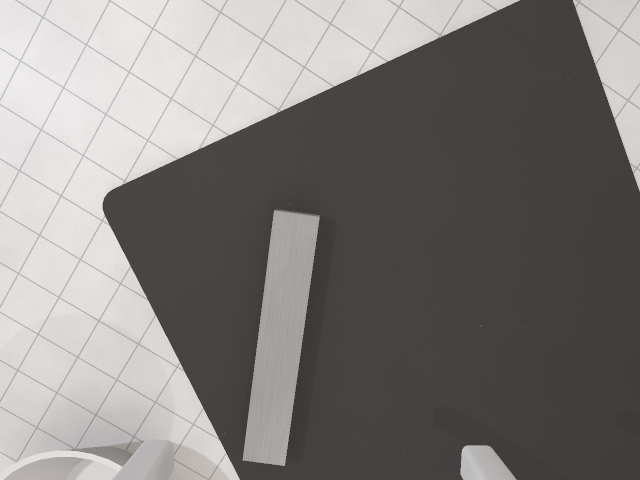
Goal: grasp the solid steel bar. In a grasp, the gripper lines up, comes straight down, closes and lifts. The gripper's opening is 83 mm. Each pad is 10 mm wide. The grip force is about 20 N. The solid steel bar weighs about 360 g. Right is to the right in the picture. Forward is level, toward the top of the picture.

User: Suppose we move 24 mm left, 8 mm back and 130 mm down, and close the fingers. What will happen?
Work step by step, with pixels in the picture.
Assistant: Open fingertips: (208, 331) and (349, 333)
Their height above the table: 4 mm
Way in: clear.
The fingers overlap it by 8 mm from their tips.
Width at the pads: 25 mm
Once gripped, the pads press on it about 5° from head-on.
Weight: about 360 g
Center of mass: (280, 339), 3 mm horizontally from the middle of where it's gripped
The pads can hold that.
Answer: It's held firmly, and lifts cleanly.
